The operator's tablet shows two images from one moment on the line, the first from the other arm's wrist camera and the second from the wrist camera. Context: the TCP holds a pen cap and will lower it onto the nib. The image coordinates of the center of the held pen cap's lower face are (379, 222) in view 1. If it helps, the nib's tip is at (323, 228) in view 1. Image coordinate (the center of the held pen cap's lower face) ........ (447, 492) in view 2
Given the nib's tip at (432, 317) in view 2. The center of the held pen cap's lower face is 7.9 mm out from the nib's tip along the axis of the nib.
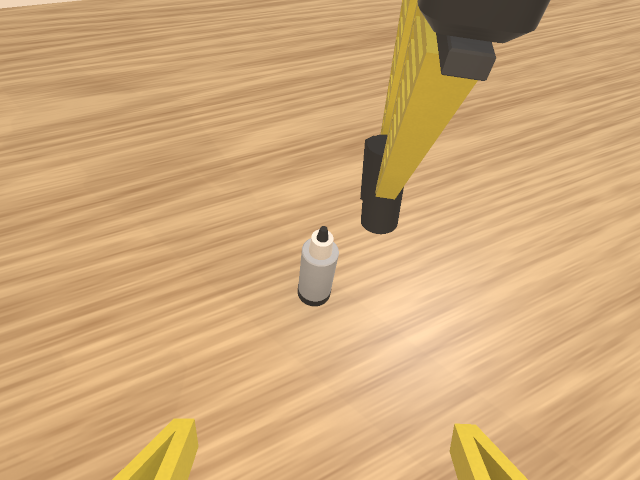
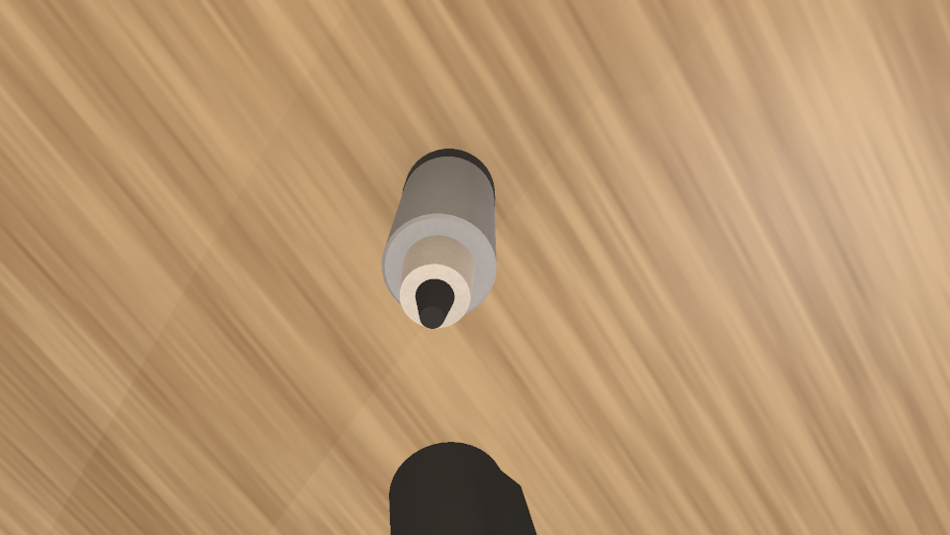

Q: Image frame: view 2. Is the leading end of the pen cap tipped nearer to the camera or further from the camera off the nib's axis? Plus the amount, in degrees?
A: Further, 7 deg

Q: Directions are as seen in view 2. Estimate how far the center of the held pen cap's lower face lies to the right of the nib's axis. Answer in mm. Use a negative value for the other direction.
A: 4.9

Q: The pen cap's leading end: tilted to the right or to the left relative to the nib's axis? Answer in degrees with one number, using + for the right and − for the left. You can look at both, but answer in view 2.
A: -7

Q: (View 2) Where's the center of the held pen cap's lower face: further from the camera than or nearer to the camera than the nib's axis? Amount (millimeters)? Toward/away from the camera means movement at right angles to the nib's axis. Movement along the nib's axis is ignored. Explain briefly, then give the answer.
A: View 2: leading end at (447, 492), nib at (432, 317)
View 1: leading end at (379, 222), nib at (323, 228)
Let g be the gap along the axis, d the offset away from view 2's camera, and s the offset to the right in view 2
s ≈ 4.9 mm
In view 2 it looks 26.3 mm out along the axis: 0.46 g + 0.89 d - 0.04 s = 26.3
In view 1 it looks 7.4 mm out along the axis: 0.64 g - 0.06 d + 0.77 s = 7.4
Solving: g = 8.1 mm, d = 25.6 mm
=> Further, 25.6 mm
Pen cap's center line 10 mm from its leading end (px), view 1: (381, 206)
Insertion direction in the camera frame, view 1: [-0.09, 0.61, 0.79]
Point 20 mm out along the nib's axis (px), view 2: (421, 389)
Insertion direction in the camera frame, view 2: [0.02, -0.39, 0.92]
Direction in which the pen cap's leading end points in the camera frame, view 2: [-0.12, -0.29, 0.95]
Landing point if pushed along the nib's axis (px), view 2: (449, 460)
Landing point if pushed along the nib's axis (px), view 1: (375, 232)

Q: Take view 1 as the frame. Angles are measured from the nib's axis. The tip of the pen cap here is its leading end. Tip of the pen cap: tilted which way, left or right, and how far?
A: 7° to the right

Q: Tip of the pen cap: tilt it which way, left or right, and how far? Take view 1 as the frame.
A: 7° to the left
